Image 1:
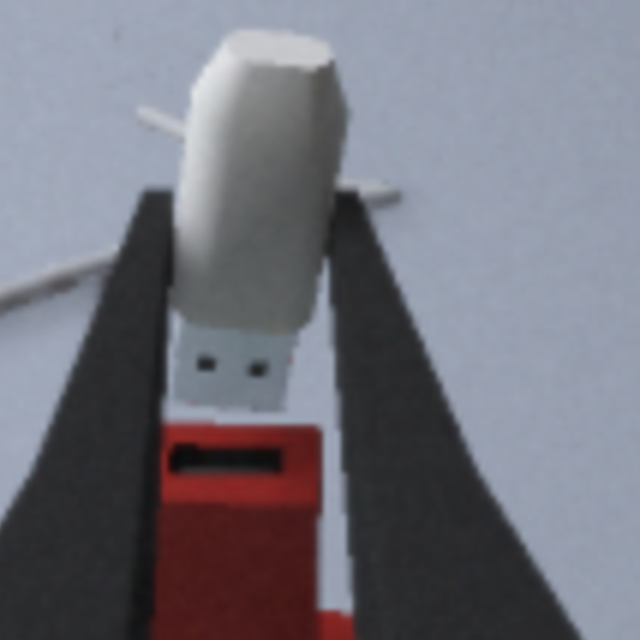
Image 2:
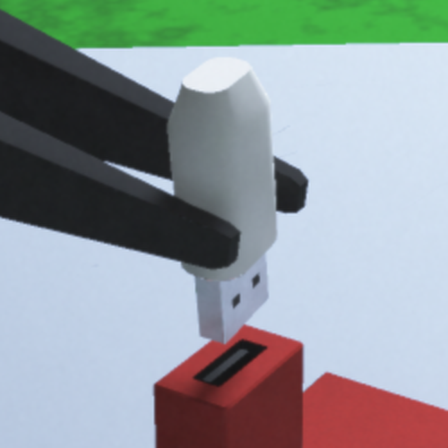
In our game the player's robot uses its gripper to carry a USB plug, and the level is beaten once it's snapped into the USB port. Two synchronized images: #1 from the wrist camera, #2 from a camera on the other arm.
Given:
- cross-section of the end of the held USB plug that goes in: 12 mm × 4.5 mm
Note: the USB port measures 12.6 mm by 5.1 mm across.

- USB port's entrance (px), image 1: [226, 460]
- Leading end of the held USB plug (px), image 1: [226, 397]
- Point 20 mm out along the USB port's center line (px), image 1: [224, 309]
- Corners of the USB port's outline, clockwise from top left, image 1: [170, 443], [285, 446], [284, 477], [166, 473]
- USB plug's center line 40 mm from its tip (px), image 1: [277, 60]
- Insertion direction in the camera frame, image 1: [0.01, 0.83, 0.56]
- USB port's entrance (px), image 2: [230, 362]
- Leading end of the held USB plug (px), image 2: [234, 317]
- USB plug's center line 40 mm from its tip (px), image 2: [217, 82]
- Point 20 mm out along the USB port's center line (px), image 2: [230, 244]
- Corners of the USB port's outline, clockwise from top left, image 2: [190, 378], [241, 338], [269, 346], [219, 387]
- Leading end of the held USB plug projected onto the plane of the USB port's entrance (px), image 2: [235, 363]
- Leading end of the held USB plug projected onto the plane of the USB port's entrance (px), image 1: [226, 455]
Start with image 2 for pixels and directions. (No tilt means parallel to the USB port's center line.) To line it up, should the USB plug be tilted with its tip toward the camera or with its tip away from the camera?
Tilt it 7° with its tip toward the camera.
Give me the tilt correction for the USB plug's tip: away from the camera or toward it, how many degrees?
Toward the camera, 7°
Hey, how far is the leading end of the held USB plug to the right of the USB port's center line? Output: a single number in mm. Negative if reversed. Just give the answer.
0.6
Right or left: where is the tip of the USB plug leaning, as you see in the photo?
right
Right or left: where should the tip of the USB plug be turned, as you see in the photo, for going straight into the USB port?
left
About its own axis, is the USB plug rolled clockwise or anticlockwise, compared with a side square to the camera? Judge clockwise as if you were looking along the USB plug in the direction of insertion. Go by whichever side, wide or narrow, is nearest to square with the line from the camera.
Clockwise
